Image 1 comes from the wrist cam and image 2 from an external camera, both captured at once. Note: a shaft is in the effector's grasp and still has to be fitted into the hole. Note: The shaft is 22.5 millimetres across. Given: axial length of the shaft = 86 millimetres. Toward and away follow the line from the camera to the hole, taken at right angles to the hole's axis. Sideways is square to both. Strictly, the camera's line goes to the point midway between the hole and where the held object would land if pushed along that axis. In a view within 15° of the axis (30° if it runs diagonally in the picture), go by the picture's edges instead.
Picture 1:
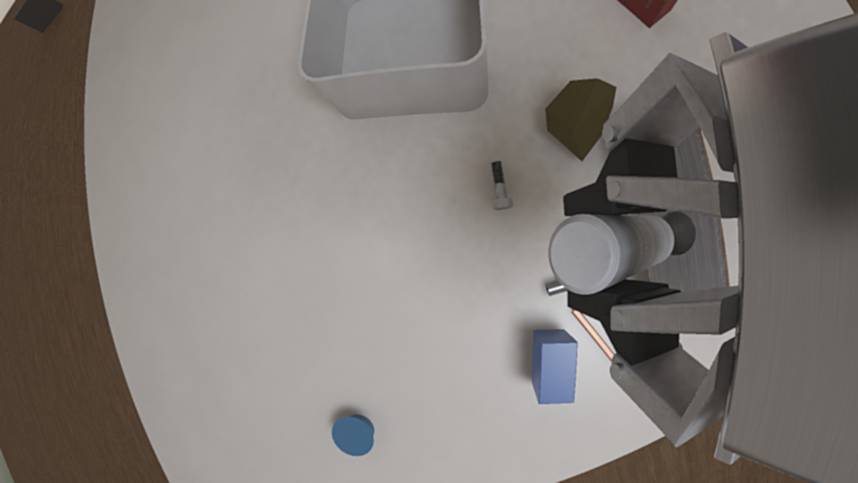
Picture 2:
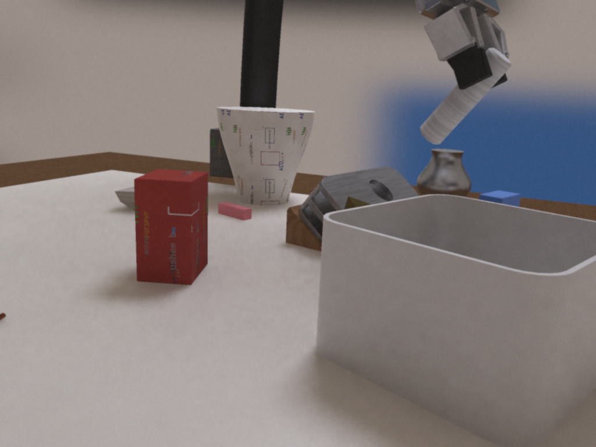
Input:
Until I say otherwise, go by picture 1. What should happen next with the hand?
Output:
It's lined up and straight, so push it straight in.
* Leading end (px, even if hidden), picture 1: (652, 239)
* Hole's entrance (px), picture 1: (675, 233)
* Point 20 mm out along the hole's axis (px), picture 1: (669, 234)
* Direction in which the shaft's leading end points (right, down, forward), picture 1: [0.72, -0.07, 0.69]
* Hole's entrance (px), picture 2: (381, 190)
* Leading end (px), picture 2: (428, 136)
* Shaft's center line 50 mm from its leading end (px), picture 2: (469, 91)
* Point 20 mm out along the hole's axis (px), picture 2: (394, 175)
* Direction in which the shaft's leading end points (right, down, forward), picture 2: [-0.53, 0.65, 0.55]
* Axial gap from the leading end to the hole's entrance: 67.2 mm
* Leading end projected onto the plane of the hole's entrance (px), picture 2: (381, 189)
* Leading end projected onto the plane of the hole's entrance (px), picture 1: (676, 234)
